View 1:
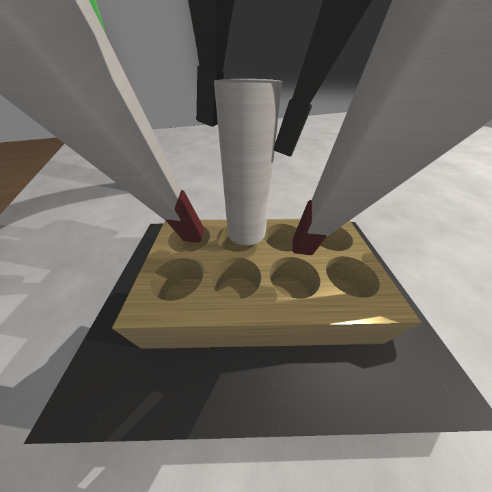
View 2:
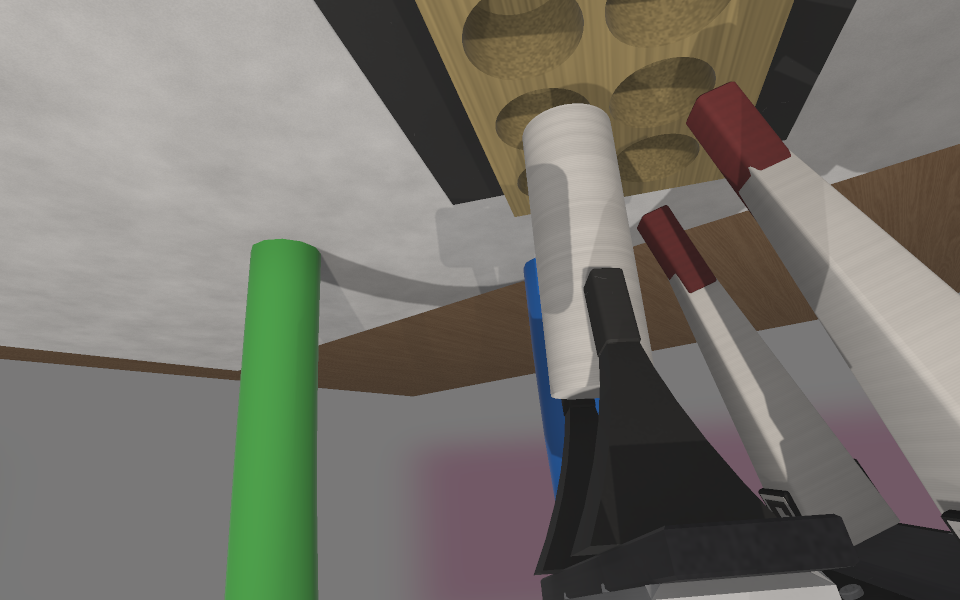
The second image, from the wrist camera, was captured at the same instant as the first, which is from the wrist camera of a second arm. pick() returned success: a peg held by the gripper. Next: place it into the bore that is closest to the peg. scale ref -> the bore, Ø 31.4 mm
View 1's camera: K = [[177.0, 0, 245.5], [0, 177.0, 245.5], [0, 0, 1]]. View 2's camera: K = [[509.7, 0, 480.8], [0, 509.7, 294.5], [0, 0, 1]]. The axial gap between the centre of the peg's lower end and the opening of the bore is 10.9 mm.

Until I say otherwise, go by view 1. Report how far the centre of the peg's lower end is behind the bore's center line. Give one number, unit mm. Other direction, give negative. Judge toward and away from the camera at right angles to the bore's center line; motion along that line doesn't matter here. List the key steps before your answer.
View 1: leading end at (246, 231), bore at (237, 236)
View 2: leading end at (566, 133), bore at (543, 122)
Let g be the gap along the axis, d the offset away from view 1's camera, and s the offset to the right in view 1
s ≈ 7.0 mm
In view 1 it looks 3.2 mm out along the axis: 0.74 g + 0.67 d - 0.02 s = 3.2
In view 2 it looks 6.3 mm across the axis (right is positive): -1.0 d - 0.08 s = 6.3
Solving: g = 10.7 mm, d = -6.9 mm
Final answer: -6.9
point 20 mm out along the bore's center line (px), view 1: (236, 215)
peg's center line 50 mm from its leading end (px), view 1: (247, 156)
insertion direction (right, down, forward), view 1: [-0.01, 0.70, 0.71]
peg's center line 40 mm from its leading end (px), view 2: (583, 254)
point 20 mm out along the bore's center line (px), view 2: (550, 175)
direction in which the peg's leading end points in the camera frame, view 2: [-0.07, -0.94, 0.32]
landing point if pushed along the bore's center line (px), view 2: (561, 103)
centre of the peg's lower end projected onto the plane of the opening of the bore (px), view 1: (246, 243)
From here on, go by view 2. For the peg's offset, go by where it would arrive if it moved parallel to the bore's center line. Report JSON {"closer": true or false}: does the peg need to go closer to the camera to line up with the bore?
{"closer": false}
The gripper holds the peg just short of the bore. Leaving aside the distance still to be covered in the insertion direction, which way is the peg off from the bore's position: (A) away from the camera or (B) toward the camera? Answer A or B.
B
